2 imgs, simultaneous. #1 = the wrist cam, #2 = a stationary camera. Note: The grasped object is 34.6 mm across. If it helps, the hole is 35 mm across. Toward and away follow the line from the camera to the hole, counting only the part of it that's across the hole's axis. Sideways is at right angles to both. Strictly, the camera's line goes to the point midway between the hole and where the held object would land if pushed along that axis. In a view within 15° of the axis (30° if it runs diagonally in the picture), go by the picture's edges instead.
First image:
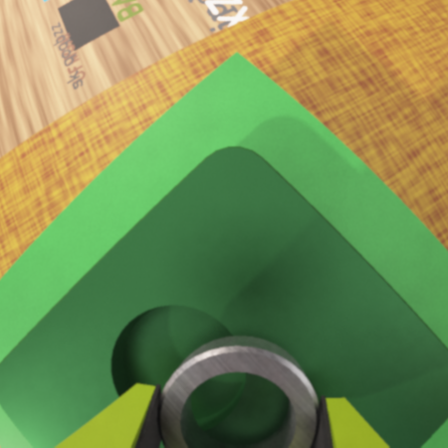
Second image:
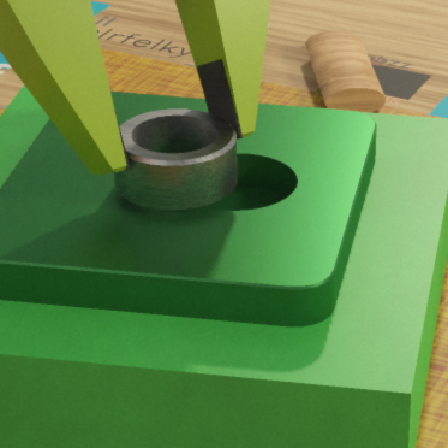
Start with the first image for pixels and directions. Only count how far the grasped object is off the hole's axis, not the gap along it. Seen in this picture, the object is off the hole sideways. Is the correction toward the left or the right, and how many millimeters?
Toward the left, 17.5 mm
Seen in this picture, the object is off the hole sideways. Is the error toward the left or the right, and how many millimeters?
Toward the right, 17.5 mm
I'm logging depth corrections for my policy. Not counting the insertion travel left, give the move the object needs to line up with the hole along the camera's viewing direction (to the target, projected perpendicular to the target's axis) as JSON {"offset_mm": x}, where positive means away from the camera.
{"offset_mm": -1.0}
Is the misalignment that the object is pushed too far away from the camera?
Yes
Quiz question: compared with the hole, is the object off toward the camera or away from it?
Away from it
